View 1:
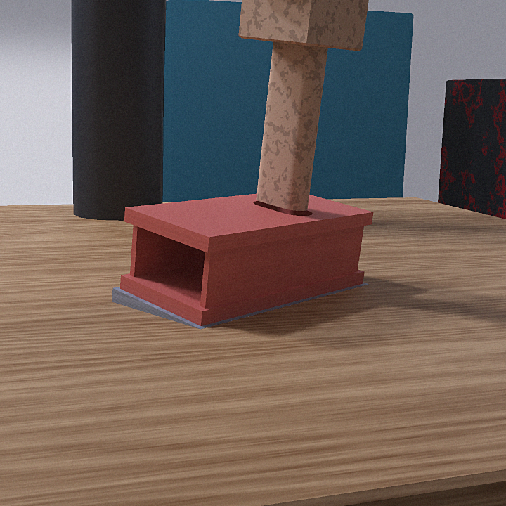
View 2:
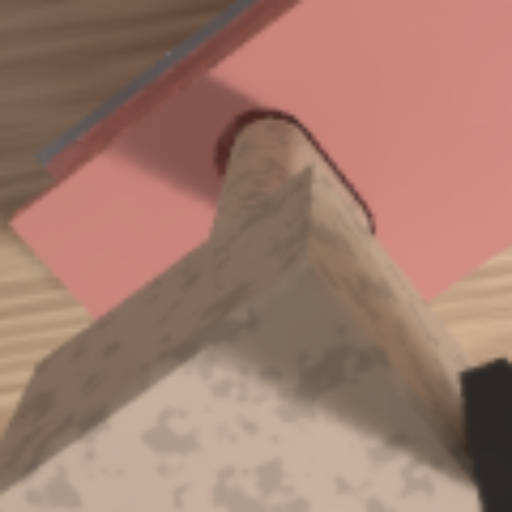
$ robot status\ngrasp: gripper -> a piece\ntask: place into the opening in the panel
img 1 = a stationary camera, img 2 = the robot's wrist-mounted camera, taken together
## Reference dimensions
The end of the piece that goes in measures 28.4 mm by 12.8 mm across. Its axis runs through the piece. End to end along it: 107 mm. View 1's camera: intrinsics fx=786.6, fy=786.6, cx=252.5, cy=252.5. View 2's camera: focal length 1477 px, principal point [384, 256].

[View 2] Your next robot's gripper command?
It's lined up and straight, so push it straight in.
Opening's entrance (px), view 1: [282, 207]
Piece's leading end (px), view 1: [281, 204]
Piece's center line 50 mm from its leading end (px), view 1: [293, 98]
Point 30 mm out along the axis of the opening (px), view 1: [289, 145]
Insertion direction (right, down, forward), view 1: [-0.10, 0.96, 0.27]
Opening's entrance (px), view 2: [295, 194]
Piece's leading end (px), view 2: [301, 193]
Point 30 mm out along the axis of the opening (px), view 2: [289, 258]
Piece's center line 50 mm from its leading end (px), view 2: [290, 310]
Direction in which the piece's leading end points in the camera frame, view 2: [-0.02, -0.35, 0.94]
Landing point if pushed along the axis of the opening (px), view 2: [301, 189]
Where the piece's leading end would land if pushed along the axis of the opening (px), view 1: [280, 208]
